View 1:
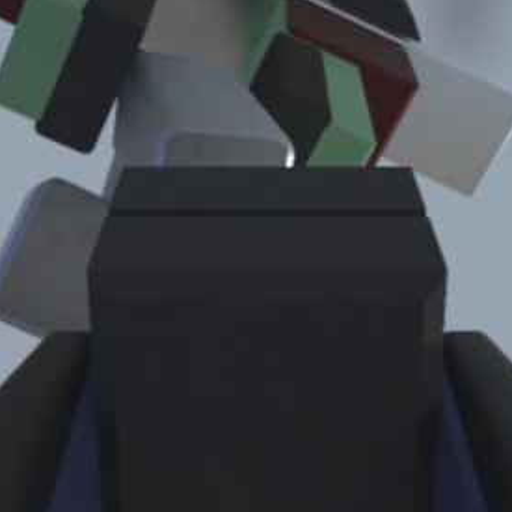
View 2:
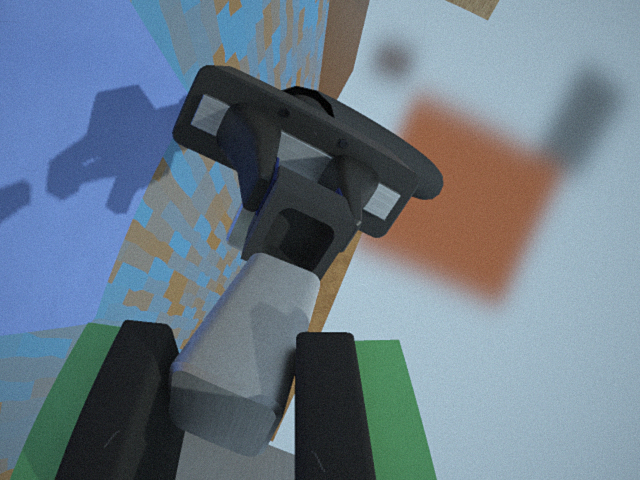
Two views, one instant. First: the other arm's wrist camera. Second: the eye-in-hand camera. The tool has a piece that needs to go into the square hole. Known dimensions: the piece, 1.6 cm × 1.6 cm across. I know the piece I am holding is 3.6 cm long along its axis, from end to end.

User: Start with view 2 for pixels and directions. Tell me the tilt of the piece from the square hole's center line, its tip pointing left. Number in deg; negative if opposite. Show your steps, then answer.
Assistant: Tip at (277, 291)
30 mm back along its center line: (230, 389)
If it were straight, that would be at (273, 405)
The difference has a component of 41.6 px left
At about 6.58 px/mm, that's 41.6 / 6.58 = 6.3 mm
Its tail end leans asin(6.3 / 30) = 12° that way, so its tip points right
Answer: -12
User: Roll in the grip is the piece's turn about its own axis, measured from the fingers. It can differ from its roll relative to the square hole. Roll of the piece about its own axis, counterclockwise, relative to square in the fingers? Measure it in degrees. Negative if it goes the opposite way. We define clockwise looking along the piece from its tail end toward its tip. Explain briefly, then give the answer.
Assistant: Across its tip, its midline runs from (247, 279) to (308, 303)
Square in the fingers, that would run from (246, 287) to (310, 295)
So it's rolled about 17° clockwise
Answer: -17
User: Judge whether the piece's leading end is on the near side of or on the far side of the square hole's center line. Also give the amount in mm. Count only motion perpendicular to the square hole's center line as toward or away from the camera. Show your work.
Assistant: Tip at (277, 291), square hole at (297, 242)
Gap along the axis ≈ 27.5 mm
Pushed straight in, it lands at (281, 234)
Its miss has a component of 7.7 px to the near side
Scale that way ≈ 3.06 px/mm
Offset = 7.7 / 3.06 = 2.5 mm
Answer: 2.5 mm to the near side
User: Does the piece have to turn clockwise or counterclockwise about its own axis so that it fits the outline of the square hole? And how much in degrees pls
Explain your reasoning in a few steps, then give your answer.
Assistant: Across its tip, its midline runs from (247, 279) to (308, 303)
Matched to the square hole, that would run from (249, 275) to (306, 307)
So it's rolled about 9° counterclockwise
Answer: 9° clockwise
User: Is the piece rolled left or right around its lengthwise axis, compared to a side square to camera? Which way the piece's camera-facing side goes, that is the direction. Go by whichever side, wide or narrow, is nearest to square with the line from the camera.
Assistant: left
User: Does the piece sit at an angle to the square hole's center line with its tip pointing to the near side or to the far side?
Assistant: far side
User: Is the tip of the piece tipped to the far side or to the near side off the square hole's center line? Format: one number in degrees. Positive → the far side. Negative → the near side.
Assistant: 6
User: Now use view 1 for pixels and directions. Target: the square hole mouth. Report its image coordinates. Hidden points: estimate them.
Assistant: (267, 296)
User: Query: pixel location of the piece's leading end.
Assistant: (220, 195)
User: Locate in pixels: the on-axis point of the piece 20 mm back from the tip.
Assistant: (191, 142)
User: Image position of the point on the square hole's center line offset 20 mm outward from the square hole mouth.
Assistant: (267, 217)
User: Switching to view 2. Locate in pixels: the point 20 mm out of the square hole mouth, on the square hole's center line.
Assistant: (298, 281)
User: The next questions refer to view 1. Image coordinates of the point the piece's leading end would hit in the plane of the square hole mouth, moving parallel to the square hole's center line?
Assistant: (209, 298)
